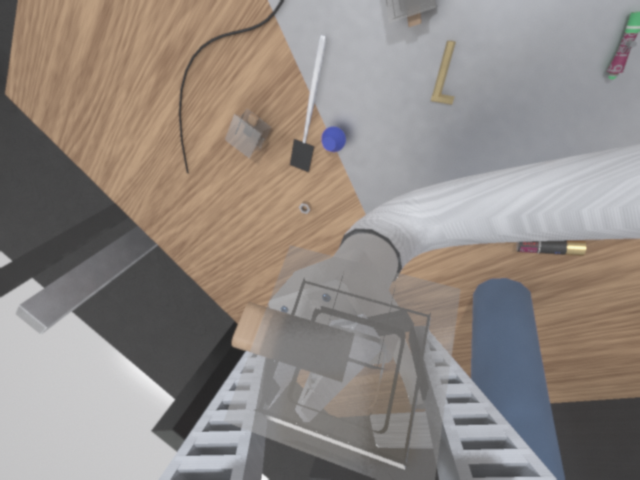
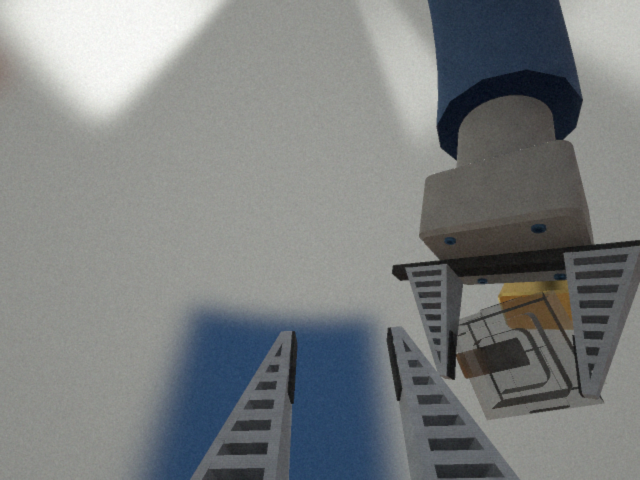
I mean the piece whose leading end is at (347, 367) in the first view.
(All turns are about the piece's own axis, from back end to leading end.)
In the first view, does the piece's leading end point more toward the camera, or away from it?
away
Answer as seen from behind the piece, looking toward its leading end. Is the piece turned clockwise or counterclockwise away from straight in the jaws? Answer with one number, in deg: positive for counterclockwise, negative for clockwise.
-18.8
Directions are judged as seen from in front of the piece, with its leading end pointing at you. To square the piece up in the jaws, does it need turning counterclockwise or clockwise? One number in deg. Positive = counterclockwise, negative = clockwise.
-18.8
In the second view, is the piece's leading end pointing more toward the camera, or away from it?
toward
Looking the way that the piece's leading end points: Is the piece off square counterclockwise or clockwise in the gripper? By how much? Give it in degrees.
clockwise, 18.8°
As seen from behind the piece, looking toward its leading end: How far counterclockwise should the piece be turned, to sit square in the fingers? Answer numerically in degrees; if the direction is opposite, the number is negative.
18.8
